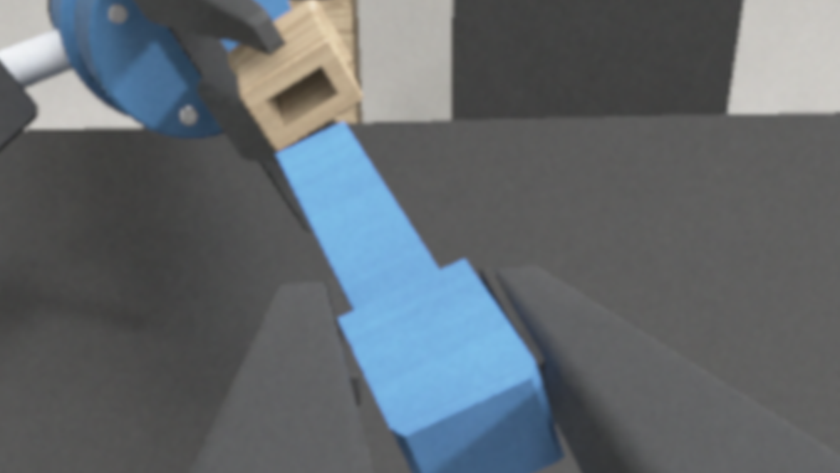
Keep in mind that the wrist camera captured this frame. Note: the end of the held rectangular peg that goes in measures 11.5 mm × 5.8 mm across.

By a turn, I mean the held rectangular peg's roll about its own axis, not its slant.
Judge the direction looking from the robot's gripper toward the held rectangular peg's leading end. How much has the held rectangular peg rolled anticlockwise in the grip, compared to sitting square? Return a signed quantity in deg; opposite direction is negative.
+19
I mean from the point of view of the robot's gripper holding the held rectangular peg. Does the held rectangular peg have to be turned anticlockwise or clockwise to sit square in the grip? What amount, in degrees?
19° clockwise
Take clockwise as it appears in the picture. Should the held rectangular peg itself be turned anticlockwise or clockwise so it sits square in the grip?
clockwise
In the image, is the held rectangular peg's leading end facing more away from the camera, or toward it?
away
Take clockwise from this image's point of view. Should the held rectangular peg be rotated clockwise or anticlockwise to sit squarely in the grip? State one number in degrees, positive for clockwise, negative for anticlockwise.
+19
